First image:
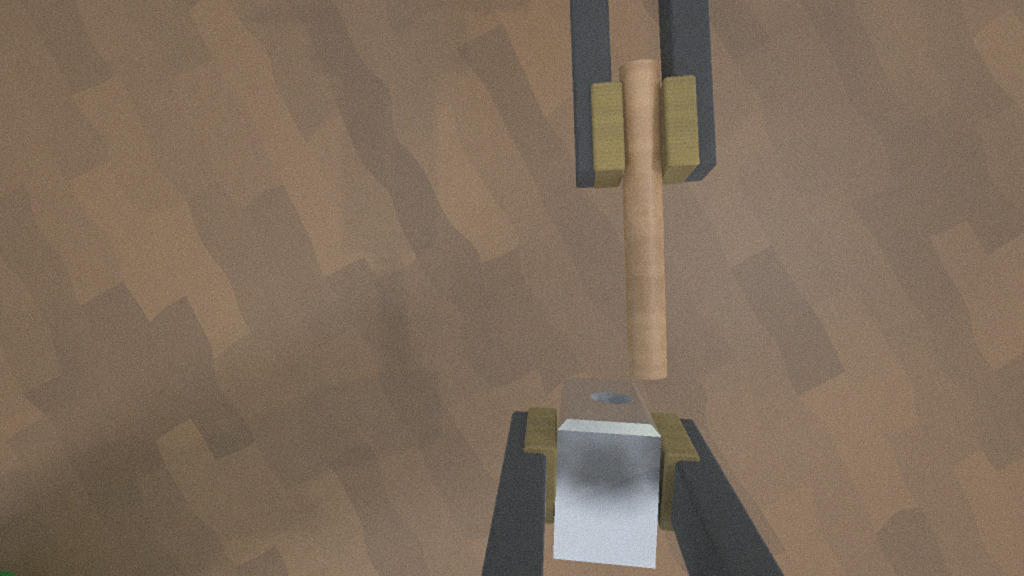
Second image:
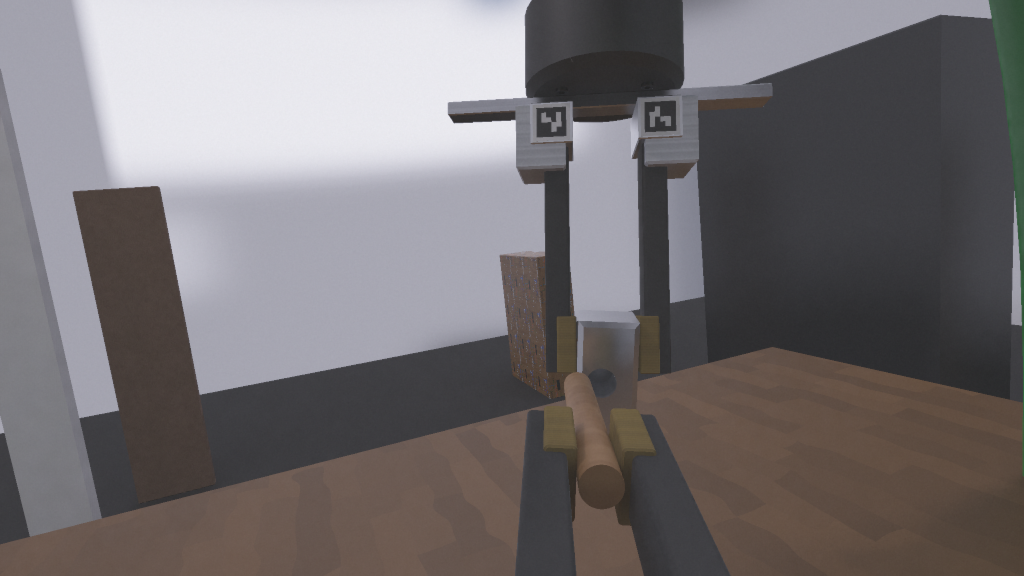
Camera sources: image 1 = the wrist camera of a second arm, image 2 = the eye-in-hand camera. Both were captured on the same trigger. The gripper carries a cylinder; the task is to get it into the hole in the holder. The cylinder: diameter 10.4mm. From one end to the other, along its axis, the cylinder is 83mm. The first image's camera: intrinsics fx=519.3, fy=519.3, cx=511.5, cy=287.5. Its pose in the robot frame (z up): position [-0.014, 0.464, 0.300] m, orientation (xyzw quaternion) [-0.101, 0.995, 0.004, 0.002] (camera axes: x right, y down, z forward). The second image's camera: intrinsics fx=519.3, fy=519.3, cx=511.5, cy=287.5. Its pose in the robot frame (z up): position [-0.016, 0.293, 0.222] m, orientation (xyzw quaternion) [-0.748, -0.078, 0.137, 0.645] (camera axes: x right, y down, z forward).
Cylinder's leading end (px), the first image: [647, 375]
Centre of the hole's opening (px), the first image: [611, 397]
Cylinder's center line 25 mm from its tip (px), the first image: [645, 284]
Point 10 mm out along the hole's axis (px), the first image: [613, 362]
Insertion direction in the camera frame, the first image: [-0.03, 1.00, 0.06]
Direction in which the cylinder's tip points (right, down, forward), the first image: [0.04, 1.00, 0.06]
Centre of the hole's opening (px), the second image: [601, 383]
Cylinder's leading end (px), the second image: [577, 385]
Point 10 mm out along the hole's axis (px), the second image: [602, 390]
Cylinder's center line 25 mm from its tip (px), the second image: [582, 405]
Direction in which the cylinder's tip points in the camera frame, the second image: [0.06, -0.09, 0.99]
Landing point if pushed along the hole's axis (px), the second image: [577, 380]
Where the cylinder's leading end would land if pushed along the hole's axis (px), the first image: [646, 400]
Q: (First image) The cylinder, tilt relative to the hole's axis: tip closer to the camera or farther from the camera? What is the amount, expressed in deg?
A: 1° farther
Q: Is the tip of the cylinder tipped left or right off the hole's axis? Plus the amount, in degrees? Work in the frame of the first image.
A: 4° right
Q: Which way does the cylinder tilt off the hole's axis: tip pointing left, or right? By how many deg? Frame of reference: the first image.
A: 4° right
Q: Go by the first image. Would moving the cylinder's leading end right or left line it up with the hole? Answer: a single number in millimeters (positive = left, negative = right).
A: 9
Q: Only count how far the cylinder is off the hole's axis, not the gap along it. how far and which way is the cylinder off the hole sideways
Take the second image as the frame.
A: 9 mm left
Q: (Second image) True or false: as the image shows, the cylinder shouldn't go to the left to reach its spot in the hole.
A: True
